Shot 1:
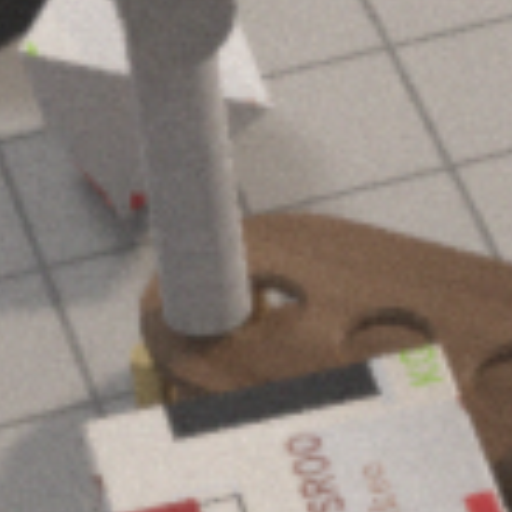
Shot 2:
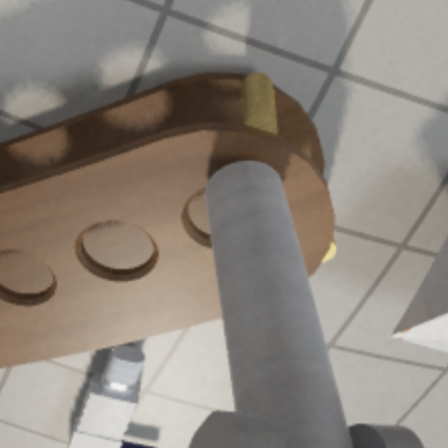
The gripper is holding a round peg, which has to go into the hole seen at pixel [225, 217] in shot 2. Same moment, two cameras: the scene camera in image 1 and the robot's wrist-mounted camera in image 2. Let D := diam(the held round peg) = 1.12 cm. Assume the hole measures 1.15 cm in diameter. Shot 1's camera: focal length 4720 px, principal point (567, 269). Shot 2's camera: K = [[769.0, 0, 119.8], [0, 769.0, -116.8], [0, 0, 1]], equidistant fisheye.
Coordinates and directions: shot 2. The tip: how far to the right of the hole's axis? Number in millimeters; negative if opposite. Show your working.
Tip at (243, 191), hole at (225, 217)
Gap along the axis ≈ 1.2 mm
Pushed straight in, it lands at (243, 186)
Its miss has a component of 17.8 px to the right
Scale that way ≈ 6.83 px/mm
Offset = 17.8 / 6.83 = 2.6 mm
Answer: 2.6
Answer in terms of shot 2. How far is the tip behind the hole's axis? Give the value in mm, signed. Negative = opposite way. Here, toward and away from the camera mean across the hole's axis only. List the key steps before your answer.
Shot 2: tip at (243, 191), hole at (225, 217)
Shot 1: tip at (207, 310), hole at (257, 305)
Let g be the gap along the axis, d the offset away from shot 2's camera, and s the offset to the right in shot 2
s ≈ 2.6 mm
In shot 2 it looks -3.9 mm out along the axis: 0.62 g + 0.79 d - 0.01 s = -3.9
In shot 1 it looks -6.3 mm across the axis (right is positive): 0.82 d - 0.57 s = -6.3
Solving: g = 1.2 mm, d = -5.9 mm
Answer: -5.9
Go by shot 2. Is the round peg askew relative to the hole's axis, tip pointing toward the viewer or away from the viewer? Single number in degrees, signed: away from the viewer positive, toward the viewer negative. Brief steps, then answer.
Tip at (243, 191)
30 mm back along its center line: (276, 352)
If it were straight, that would be at (244, 342)
The difference has a component of 11.9 px away from the viewer
At about 5.67 px/mm, that's 11.9 / 5.67 = 2.1 mm
Its rear end leans asin(2.1 / 30) = 4° that way, so its tip points toward the viewer
Answer: -4
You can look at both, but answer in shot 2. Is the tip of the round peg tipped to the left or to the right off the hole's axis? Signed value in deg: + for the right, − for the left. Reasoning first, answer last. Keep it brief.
Tip at (243, 191)
30 mm back along its center line: (276, 352)
If it were straight, that would be at (244, 342)
The difference has a component of 33.0 px to the right
At about 8.91 px/mm, that's 33.0 / 8.91 = 3.7 mm
Its rear end leans asin(3.7 / 30) = 7° that way, so its tip points to the left
Answer: -7
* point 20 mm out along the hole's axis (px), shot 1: (243, 185)
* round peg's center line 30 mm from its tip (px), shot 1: (179, 108)
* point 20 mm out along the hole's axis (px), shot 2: (223, 310)
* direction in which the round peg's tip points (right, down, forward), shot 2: [0.00, -0.29, 0.96]
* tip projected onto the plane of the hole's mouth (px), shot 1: (208, 317)
